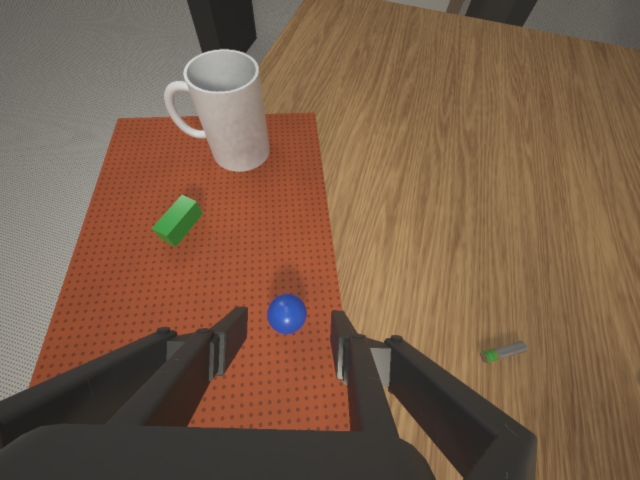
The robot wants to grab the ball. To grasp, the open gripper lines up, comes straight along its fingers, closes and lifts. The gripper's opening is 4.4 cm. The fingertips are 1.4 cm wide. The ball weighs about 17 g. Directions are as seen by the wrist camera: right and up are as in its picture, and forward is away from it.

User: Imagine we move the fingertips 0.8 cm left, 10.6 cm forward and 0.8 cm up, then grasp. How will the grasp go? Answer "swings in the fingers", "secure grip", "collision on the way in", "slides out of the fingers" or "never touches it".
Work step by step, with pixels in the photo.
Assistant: Open fingertips: (267, 280) and (317, 282)
Their height above the table: 5.1 cm
Way in: clear.
Between the pads: nothing. They close 2.0 cm to the side of it.
Answer: never touches it

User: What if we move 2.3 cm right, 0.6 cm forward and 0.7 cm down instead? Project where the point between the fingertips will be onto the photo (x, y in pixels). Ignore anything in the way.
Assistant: (332, 333)

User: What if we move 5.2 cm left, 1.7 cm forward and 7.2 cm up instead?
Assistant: (204, 194)

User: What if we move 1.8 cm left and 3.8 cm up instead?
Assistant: (255, 253)

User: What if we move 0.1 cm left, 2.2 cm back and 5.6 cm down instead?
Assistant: (282, 461)

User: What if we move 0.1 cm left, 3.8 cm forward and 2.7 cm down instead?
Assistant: (293, 348)

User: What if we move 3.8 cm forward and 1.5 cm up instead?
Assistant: (295, 285)

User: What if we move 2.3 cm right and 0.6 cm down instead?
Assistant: (332, 336)

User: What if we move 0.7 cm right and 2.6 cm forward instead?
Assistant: (305, 312)
